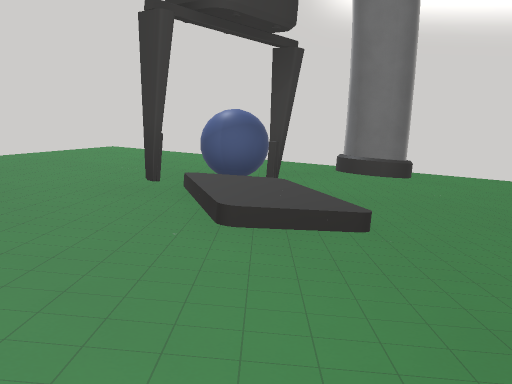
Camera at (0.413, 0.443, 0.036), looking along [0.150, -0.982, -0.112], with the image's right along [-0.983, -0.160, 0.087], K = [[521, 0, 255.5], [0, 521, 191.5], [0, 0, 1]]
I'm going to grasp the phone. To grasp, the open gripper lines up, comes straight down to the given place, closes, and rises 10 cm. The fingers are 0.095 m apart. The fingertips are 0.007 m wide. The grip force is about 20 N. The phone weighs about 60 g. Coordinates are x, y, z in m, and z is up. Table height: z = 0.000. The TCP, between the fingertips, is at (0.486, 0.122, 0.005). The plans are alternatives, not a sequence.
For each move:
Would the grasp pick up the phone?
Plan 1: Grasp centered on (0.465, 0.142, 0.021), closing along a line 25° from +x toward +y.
No.
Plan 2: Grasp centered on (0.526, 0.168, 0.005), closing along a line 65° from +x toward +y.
No.
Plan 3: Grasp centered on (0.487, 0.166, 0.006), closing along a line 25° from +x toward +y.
No.
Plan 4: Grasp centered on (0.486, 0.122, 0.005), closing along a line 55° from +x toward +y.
No.
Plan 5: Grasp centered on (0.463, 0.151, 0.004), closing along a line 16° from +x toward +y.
Yes.
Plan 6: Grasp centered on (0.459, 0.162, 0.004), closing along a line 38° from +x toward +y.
Yes.
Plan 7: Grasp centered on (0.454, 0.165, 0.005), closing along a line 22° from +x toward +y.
Yes.
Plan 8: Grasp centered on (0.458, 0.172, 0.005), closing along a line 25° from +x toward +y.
Yes.
